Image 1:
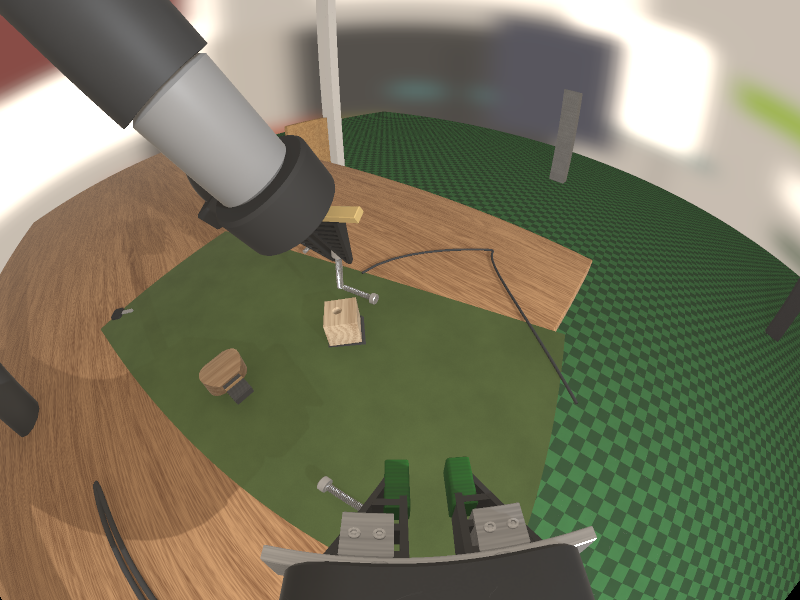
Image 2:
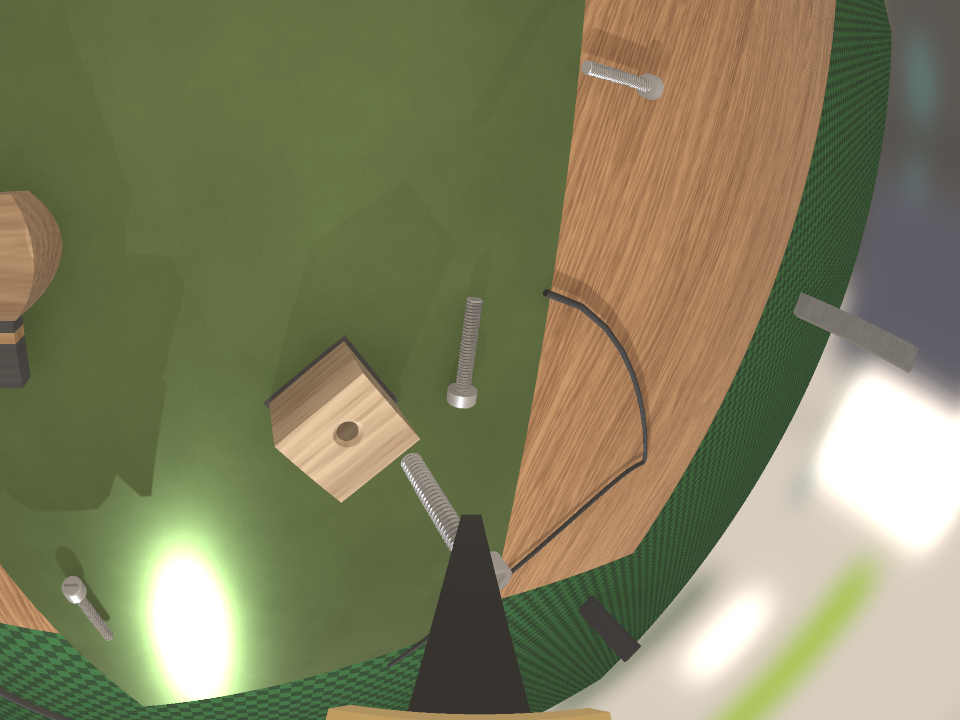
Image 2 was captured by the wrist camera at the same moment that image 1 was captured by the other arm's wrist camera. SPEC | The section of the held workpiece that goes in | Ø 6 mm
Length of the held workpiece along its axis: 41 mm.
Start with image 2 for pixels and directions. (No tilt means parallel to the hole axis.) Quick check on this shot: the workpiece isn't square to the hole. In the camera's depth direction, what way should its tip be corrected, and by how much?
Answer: Away from the camera, 8.4°
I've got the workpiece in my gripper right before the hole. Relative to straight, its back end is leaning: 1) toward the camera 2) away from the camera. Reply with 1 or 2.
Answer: 2
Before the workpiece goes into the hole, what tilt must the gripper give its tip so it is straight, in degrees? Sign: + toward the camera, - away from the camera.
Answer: -8.4°
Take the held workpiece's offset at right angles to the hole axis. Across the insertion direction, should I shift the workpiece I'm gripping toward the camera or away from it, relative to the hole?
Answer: I should shift it toward the camera.
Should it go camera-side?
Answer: Yes.
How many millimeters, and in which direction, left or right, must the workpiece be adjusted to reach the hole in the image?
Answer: 11.7 mm, left
